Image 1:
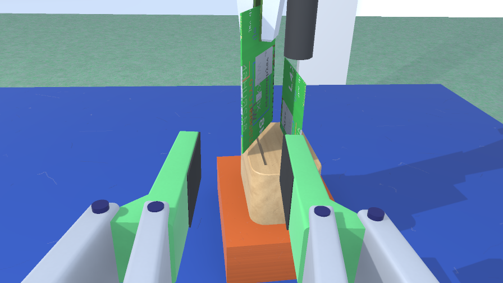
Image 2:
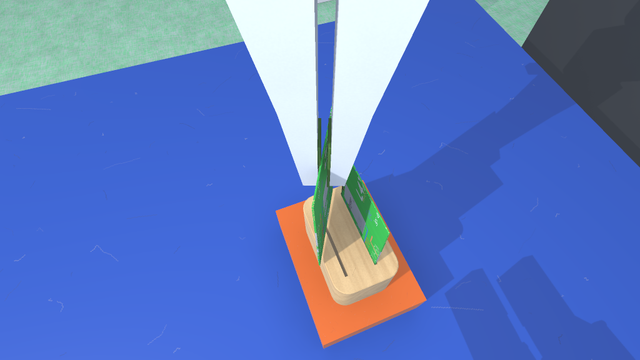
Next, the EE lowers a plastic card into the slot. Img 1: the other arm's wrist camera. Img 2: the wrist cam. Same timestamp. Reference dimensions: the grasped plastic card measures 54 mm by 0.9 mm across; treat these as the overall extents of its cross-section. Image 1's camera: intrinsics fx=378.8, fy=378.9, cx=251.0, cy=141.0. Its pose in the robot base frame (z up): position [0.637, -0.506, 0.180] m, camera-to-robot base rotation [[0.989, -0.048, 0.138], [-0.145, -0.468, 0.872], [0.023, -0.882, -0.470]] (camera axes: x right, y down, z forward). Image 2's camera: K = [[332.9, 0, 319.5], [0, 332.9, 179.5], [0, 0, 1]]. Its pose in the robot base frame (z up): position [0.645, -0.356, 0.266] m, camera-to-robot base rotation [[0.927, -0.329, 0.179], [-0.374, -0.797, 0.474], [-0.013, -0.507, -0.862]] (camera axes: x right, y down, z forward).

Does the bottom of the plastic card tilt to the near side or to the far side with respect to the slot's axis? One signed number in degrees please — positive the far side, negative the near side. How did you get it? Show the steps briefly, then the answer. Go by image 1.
If it were straight, the plastic card would be seen about 63° from end-on
It's seen about 62° from end-on
Its top leans 63 - 62 = 1° to the near side, so its bottom points to the far side
So: 1
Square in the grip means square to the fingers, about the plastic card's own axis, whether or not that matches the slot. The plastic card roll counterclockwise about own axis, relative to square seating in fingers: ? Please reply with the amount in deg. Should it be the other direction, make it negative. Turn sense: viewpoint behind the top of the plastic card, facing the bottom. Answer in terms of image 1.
-8
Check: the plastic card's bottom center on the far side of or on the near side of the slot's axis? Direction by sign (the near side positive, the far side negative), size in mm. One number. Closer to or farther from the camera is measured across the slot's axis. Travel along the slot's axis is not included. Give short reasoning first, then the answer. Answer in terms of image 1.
Image 1: bottom at (258, 135), slot at (259, 143)
Image 2: bottom at (326, 225), slot at (329, 237)
Let g be the gap along the axis, d the offset away from image 1's camera, and s the offset to the right in image 1
s ≈ -0.8 mm
In image 1 it looks 5.5 mm out along the axis: 0.88 g + 0.47 d = 5.5
In image 2 it looks 7.5 mm out along the axis: 0.35 g + 0.91 d + 0.23 s = 7.5
Solving: g = 2.2 mm, d = 7.6 mm
So: -7.6
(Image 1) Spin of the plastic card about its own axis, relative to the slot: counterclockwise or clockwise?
clockwise
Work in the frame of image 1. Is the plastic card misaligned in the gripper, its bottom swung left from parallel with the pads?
no
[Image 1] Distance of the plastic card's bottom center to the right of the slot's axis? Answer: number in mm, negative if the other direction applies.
-0.8
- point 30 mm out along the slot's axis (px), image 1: (260, 102)
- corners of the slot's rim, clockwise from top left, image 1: (252, 126), (255, 126), (267, 164), (264, 164)
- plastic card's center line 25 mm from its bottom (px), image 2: (325, 209)
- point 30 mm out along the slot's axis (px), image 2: (330, 218)
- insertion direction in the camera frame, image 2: [0.01, 0.51, 0.86]
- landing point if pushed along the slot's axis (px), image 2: (326, 226)
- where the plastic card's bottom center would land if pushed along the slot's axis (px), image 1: (258, 138)
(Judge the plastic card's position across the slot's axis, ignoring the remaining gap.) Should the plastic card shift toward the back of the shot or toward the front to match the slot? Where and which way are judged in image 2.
Toward the front
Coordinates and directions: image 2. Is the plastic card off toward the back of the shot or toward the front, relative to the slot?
Toward the back
